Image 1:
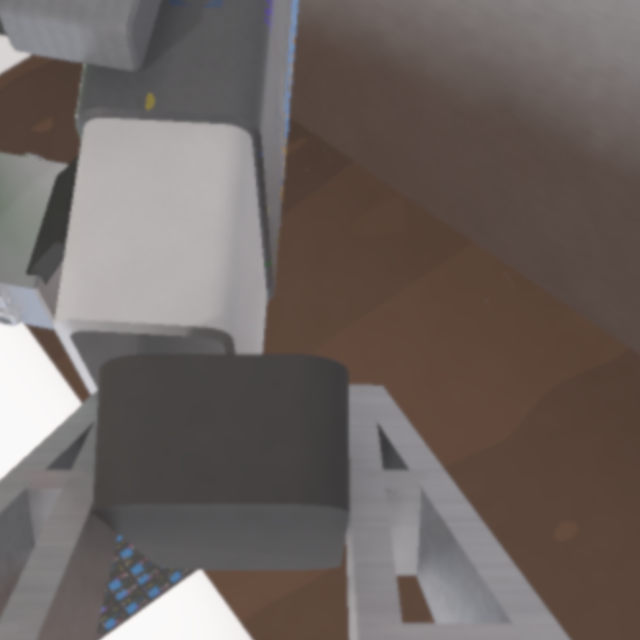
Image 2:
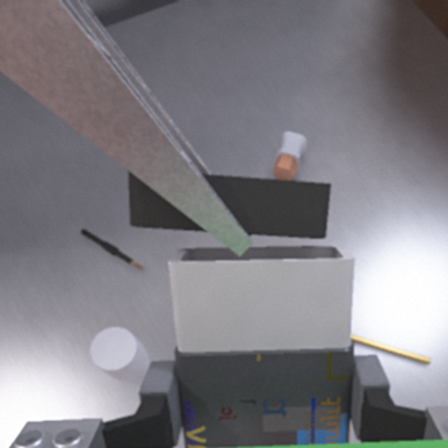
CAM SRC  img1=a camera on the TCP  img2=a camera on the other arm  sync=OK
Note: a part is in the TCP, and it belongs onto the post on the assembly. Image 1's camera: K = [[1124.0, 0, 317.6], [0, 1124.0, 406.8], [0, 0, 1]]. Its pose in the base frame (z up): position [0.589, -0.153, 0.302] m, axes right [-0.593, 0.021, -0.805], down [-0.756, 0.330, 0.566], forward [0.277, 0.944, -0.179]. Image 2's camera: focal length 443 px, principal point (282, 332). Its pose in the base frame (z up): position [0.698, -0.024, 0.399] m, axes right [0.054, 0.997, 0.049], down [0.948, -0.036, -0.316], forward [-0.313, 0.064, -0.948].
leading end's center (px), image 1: (239, 421)
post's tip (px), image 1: (168, 399)
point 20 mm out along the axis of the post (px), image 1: (150, 558)
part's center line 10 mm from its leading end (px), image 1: (237, 506)
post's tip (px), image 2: (262, 253)
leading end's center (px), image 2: (231, 229)
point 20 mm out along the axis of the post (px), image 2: (260, 175)
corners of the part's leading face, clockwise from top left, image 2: (124, 226), (147, 220), (317, 231), (328, 239)
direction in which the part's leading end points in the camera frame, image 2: [-0.07, 0.95, 0.31]
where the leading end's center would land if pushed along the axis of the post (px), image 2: (232, 247)
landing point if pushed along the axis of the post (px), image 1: (243, 379)
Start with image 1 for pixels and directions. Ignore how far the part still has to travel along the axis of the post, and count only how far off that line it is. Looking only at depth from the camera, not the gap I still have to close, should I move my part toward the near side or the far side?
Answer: Toward the far side.
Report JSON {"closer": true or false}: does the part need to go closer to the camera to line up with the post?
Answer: {"closer": false}
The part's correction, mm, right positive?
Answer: -8.7 mm
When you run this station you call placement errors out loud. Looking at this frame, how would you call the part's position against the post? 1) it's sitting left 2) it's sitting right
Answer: 2
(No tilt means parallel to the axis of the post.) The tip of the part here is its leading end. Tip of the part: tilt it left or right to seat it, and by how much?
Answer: Right by 4°
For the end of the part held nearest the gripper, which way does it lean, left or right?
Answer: right
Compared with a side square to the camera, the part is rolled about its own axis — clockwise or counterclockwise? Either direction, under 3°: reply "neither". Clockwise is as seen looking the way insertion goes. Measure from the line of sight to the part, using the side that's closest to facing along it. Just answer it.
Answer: counterclockwise
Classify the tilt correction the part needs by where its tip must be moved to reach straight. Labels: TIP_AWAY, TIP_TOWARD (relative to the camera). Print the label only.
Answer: TIP_AWAY
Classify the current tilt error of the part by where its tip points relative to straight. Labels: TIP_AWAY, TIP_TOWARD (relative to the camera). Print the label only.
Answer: TIP_TOWARD
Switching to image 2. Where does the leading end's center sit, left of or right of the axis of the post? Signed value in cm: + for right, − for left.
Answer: -0.84
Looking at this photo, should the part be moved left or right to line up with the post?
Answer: It should be moved right.
